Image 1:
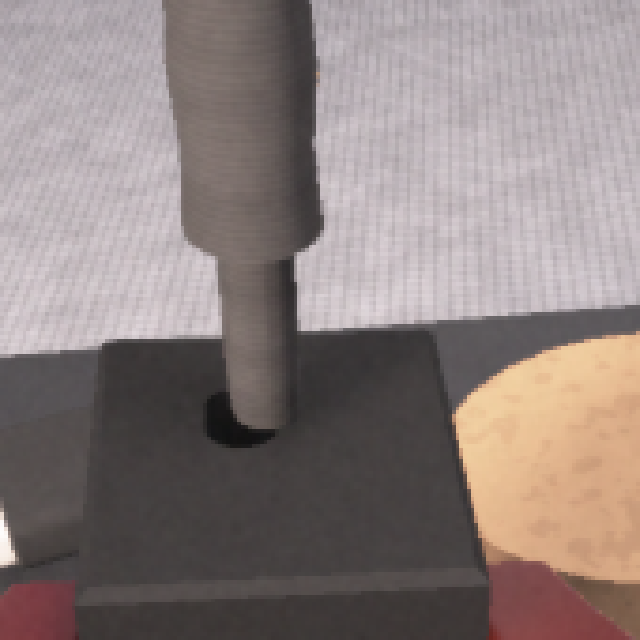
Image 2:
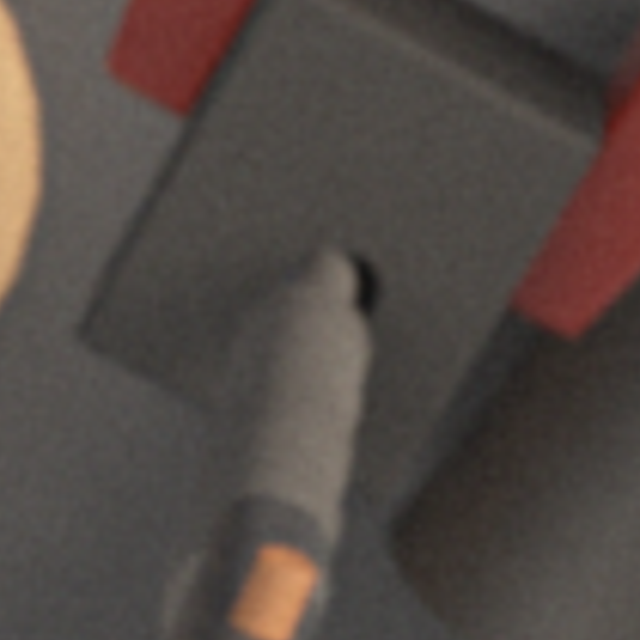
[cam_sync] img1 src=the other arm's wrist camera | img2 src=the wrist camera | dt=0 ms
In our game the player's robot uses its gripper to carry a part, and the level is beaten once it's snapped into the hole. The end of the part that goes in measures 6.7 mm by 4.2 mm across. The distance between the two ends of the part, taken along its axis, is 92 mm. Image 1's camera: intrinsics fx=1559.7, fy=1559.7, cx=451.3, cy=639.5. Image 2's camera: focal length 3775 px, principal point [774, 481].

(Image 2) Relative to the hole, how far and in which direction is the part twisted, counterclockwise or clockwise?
It's twisted 6° counterclockwise.

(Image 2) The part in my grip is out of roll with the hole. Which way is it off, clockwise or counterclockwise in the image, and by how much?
Counterclockwise, by 6°.

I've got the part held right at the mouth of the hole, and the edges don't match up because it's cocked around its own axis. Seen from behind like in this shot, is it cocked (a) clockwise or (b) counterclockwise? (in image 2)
b

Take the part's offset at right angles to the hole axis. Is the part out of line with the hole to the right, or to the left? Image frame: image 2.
left

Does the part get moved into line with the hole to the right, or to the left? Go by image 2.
right

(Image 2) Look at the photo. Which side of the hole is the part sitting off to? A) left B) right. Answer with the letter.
A

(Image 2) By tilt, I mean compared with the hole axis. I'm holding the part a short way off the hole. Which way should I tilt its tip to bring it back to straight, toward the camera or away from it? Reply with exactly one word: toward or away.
toward

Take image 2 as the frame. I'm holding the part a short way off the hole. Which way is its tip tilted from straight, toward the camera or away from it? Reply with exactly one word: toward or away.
away

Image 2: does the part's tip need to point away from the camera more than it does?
no
